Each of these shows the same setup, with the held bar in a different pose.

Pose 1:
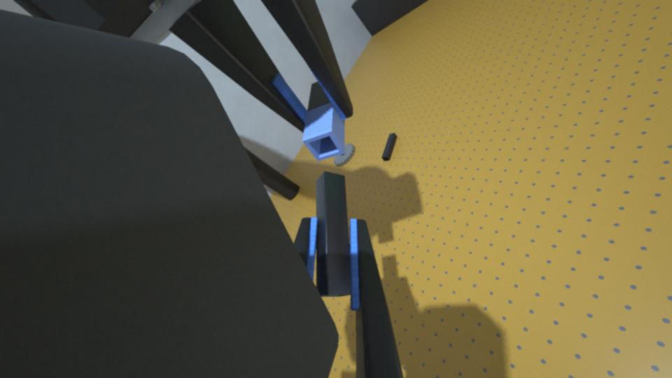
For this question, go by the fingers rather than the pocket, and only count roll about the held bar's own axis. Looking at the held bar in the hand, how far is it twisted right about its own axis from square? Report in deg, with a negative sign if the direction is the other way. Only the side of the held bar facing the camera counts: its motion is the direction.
25
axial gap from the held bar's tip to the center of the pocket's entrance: 12.9 mm

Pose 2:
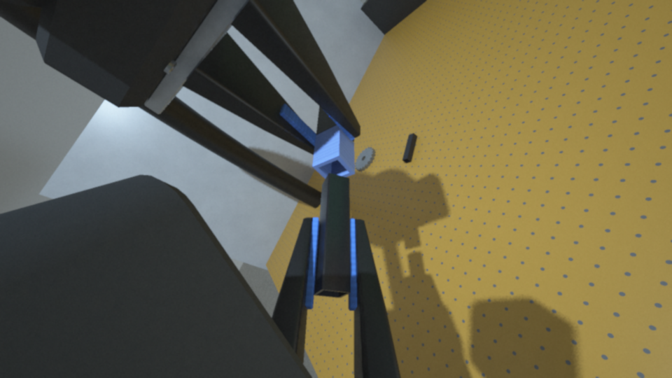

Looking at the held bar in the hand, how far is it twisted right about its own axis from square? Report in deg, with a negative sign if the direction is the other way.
19
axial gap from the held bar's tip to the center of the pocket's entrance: 5.6 mm

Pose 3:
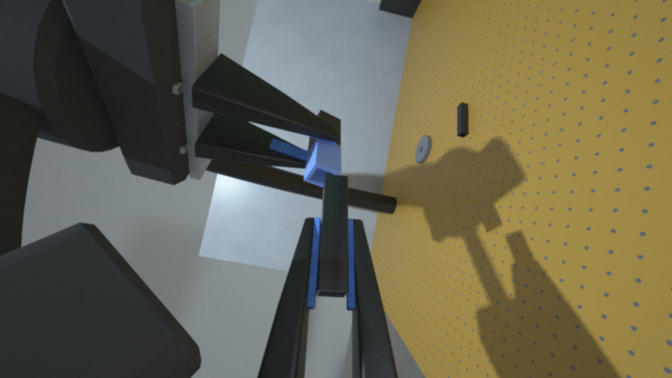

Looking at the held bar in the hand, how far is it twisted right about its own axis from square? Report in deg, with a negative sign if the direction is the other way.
7
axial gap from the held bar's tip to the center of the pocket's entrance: 10.5 mm
